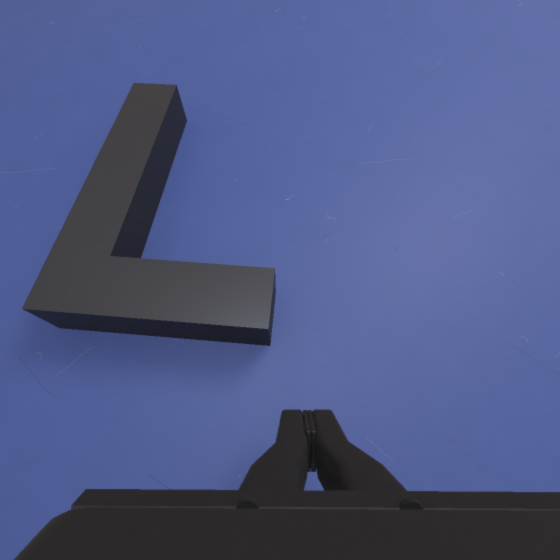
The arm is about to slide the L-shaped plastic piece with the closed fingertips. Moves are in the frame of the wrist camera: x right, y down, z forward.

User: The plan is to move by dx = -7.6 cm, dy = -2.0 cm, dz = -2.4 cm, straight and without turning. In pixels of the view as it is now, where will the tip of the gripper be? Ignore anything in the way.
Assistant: (71, 399)

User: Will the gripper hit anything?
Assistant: No.

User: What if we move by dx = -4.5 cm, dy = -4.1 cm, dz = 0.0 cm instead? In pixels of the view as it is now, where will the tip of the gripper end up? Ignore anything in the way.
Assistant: (191, 320)
